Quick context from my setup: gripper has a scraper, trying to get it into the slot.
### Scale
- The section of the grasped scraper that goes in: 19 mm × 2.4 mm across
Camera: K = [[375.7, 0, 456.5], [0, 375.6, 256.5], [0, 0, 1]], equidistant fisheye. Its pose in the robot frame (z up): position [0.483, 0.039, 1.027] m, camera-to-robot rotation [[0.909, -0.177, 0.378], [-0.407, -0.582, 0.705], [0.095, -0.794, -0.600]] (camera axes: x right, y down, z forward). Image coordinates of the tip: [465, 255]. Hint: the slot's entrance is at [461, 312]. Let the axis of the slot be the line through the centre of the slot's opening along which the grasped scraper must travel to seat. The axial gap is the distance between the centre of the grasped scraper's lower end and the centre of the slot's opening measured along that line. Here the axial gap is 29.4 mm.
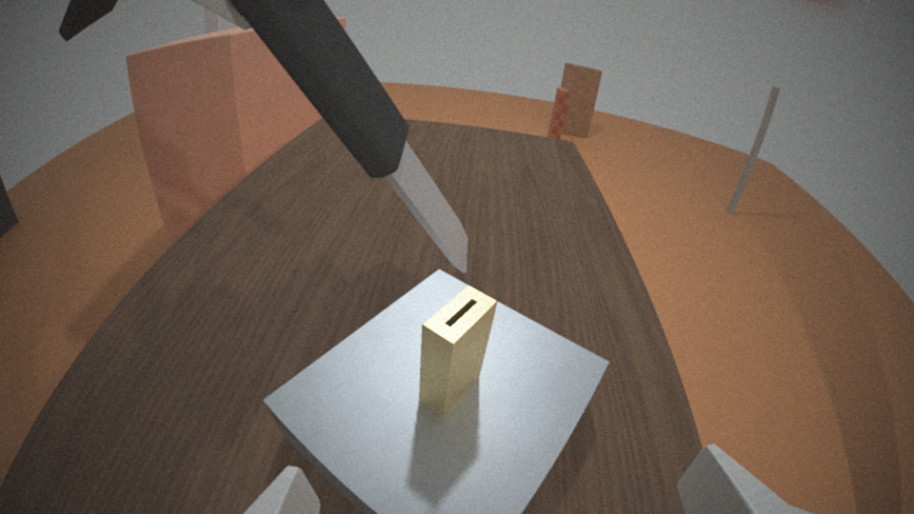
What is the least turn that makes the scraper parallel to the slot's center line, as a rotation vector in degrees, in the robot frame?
[1, 33, 0]
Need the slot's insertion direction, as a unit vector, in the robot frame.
[0.00, 0.00, -1.00]
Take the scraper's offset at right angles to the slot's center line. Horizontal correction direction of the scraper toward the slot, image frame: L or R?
R
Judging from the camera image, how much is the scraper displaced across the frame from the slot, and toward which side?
1.6 mm toward the left
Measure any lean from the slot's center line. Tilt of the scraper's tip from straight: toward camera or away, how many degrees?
Away, 18°
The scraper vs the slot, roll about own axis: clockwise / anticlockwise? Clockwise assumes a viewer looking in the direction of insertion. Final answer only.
Anticlockwise
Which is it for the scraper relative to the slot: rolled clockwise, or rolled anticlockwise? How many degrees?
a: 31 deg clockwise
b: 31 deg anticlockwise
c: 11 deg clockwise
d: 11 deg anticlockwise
b
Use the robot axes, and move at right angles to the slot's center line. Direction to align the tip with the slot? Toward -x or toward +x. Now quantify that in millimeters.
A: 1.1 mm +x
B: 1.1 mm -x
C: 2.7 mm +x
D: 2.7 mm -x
A
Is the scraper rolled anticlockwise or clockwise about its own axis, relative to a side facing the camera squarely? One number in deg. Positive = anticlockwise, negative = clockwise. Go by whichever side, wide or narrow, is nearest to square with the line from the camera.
-29
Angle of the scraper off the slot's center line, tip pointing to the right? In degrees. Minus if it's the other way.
29
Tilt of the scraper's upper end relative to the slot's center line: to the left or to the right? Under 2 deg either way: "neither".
Left
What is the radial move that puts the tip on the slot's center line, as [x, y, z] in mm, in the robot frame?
[1.1, -1.4, 0.0]
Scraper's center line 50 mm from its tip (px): [393, 155]
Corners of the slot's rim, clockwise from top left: [443, 323], [471, 298], [478, 301], [450, 327]
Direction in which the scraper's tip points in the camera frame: [0.43, 0.57, 0.70]
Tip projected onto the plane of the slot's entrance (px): [458, 310]
